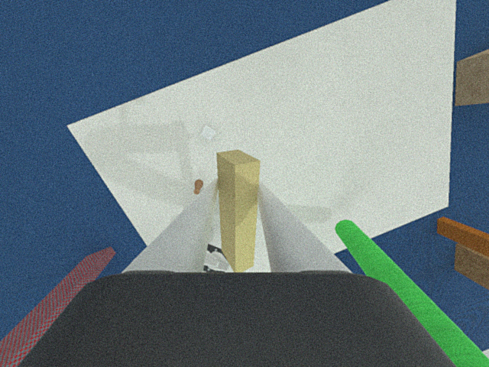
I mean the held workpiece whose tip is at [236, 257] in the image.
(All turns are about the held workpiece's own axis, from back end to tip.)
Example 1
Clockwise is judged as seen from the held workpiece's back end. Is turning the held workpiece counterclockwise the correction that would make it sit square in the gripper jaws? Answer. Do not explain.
No
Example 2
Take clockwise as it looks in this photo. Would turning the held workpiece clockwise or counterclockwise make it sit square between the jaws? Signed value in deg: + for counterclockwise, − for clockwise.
-28
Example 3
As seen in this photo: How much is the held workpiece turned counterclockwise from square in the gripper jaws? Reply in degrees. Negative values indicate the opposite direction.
+28
